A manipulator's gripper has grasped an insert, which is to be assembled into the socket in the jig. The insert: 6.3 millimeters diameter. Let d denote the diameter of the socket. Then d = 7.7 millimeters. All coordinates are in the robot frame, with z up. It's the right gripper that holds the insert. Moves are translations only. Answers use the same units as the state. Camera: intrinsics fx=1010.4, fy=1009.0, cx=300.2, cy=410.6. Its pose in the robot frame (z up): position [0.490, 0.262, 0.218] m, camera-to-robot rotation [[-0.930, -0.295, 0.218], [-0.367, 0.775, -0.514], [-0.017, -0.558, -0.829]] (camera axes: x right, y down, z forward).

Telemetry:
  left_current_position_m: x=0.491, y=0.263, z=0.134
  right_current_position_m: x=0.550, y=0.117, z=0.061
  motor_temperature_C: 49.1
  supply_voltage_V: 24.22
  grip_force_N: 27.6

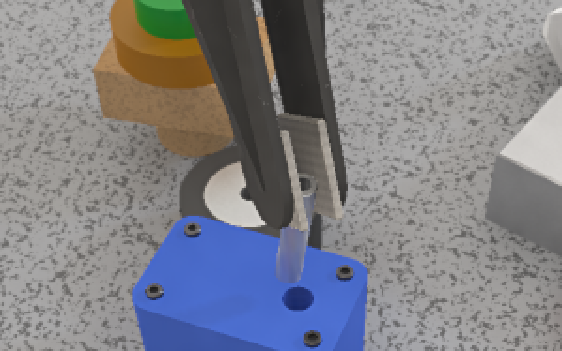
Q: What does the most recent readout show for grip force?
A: 27.6 N
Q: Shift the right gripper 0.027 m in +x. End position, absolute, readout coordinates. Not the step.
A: x=0.577, y=0.117, z=0.061
